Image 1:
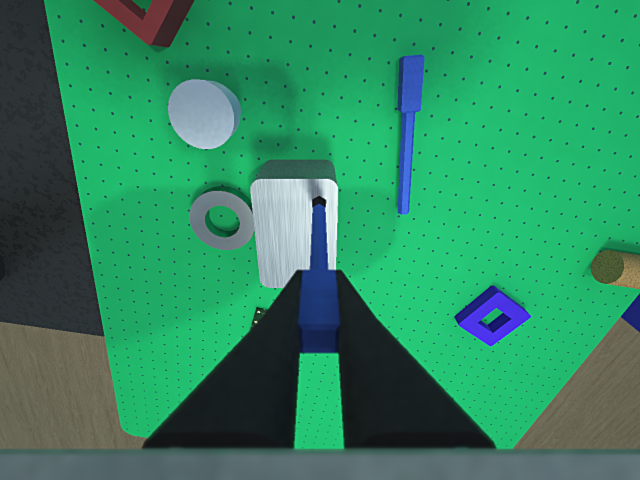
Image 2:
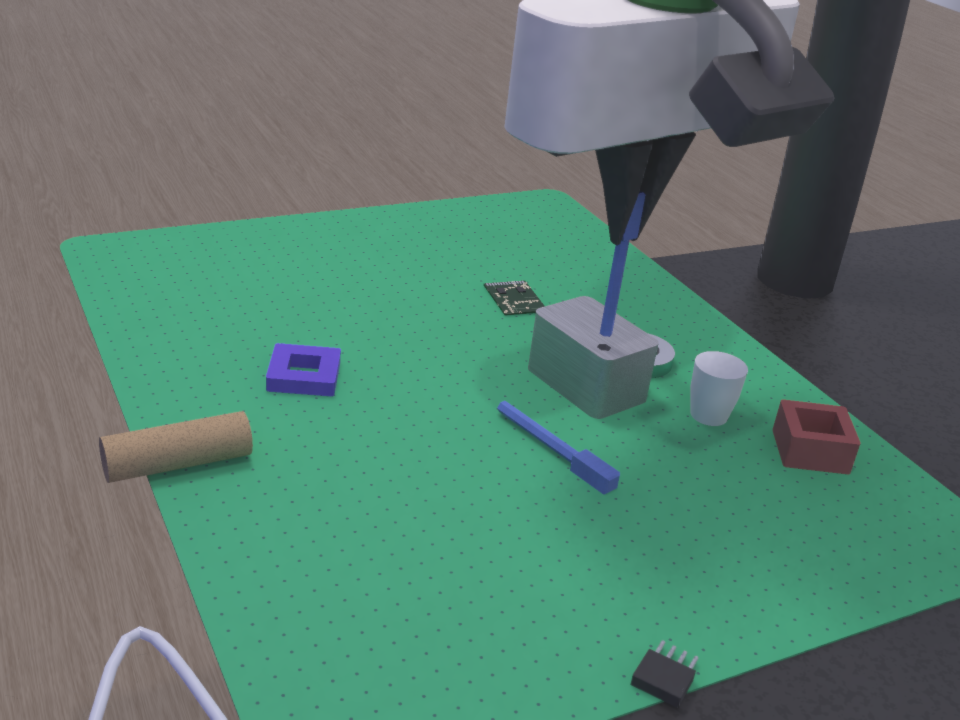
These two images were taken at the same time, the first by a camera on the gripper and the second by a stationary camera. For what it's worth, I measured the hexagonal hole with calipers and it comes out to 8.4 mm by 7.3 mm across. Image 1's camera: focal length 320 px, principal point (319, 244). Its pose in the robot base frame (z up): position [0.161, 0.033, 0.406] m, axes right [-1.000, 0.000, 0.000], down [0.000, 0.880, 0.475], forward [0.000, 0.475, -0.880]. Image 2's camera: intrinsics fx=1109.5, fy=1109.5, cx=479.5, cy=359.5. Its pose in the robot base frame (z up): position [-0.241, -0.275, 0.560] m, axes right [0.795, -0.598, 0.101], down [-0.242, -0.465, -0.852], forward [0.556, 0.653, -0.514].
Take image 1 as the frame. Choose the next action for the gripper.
It's lined up and straight, so push it straight in.
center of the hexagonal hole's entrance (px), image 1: (319, 203)
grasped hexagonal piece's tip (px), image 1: (319, 210)
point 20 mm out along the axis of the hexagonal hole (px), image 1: (319, 219)
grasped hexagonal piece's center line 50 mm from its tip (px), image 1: (319, 265)
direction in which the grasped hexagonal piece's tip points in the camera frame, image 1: [0.00, -0.47, 0.88]
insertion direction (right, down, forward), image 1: [0.00, -0.47, 0.88]
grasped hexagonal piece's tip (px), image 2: (605, 334)
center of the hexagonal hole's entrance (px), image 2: (604, 347)
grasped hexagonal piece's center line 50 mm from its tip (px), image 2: (620, 252)
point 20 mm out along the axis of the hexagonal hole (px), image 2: (609, 316)
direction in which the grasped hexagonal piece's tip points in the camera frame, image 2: [-0.10, 0.85, 0.51]
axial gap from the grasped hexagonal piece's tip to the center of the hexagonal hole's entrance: 8.4 mm
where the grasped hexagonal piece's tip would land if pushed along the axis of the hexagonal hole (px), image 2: (603, 346)
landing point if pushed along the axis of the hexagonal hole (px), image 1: (319, 204)
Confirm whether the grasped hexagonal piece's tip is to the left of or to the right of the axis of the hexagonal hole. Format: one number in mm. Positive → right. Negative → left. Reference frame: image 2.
-0.3
